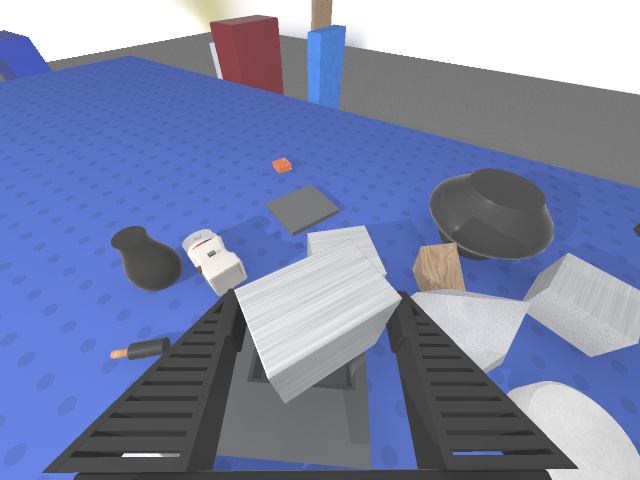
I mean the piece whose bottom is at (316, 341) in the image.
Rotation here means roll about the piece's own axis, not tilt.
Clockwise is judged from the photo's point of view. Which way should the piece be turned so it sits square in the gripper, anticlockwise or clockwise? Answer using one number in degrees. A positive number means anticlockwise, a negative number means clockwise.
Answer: -30
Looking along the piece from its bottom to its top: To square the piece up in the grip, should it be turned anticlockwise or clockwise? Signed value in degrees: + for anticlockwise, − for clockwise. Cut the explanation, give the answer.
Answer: +30
